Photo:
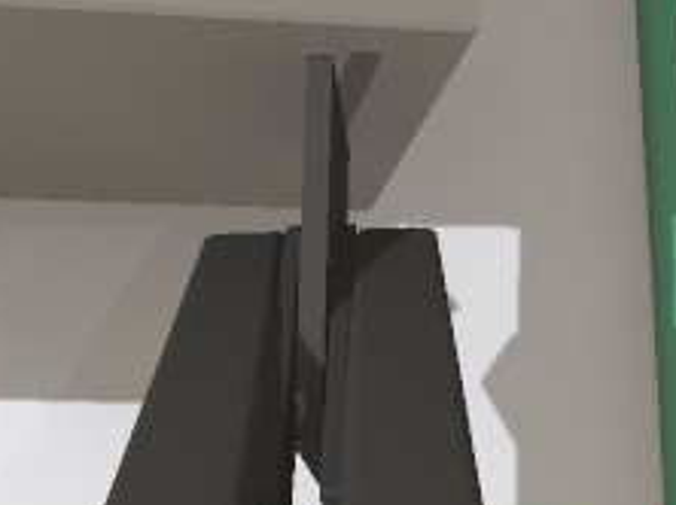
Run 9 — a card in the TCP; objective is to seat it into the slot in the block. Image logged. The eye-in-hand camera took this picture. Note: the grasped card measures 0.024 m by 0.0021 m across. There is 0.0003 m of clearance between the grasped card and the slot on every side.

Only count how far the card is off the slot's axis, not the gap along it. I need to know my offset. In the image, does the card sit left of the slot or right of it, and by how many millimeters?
Left of it, 1 mm
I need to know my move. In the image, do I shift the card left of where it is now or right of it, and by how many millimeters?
Right of it, 1 mm
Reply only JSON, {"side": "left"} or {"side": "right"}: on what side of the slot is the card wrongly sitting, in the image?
{"side": "left"}
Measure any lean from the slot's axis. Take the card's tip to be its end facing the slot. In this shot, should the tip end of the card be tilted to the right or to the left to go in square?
It should be tilted to the left.
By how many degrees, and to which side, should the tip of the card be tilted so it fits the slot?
2° to the left
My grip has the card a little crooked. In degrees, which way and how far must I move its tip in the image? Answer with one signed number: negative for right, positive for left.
2°
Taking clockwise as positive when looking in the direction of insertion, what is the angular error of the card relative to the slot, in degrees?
-12°
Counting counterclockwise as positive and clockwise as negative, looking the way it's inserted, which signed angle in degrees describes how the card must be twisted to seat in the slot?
-12°
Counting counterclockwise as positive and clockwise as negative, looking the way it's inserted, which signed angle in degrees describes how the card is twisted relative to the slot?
12°
